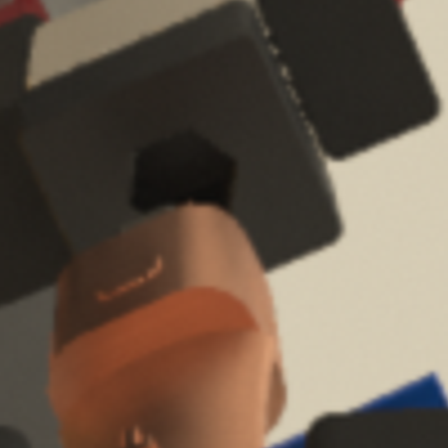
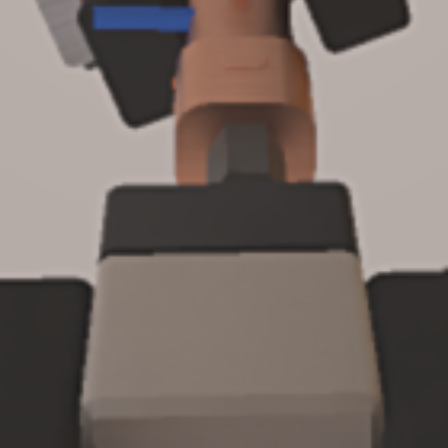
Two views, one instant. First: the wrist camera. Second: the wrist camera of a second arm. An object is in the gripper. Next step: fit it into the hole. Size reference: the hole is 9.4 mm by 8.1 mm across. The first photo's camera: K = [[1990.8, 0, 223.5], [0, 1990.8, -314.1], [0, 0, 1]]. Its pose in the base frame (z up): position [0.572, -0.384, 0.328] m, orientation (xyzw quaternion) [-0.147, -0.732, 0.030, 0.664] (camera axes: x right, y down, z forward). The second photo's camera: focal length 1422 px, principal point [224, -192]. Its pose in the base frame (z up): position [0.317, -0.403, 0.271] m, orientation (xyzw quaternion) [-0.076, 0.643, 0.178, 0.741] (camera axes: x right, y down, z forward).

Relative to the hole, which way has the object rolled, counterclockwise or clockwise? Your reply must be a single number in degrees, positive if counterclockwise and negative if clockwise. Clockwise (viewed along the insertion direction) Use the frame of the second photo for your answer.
1.6
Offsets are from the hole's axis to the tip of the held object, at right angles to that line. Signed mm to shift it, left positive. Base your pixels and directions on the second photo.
1.8 mm
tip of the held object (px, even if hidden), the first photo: [163, 252]
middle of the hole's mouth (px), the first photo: [182, 185]
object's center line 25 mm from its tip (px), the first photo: [168, 419]
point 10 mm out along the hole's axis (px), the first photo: [185, 236]
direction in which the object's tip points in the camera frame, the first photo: [-0.04, -0.15, 0.99]
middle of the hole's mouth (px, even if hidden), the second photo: [229, 275]
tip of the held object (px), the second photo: [247, 201]
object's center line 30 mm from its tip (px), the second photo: [241, 45]
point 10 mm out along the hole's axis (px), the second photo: [228, 207]
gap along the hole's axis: 11.0 mm
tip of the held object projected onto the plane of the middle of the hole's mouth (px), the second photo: [250, 275]
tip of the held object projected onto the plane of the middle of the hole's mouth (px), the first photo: [162, 195]
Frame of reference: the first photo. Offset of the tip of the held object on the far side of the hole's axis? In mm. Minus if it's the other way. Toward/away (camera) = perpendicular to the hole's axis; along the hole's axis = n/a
0.7
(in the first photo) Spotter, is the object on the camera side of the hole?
No
